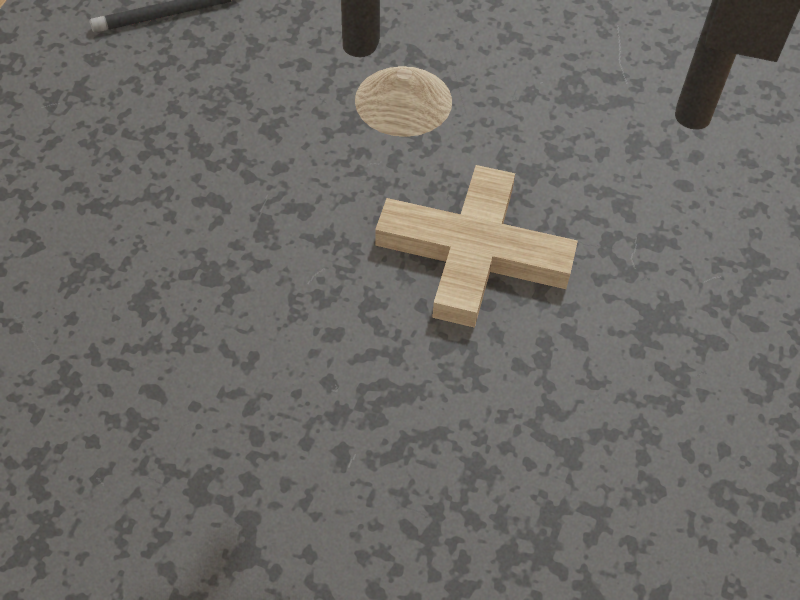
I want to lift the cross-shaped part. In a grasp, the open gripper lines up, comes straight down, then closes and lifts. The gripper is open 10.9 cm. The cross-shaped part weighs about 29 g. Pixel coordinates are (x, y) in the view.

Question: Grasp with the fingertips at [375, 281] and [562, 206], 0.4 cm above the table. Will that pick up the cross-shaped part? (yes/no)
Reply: yes
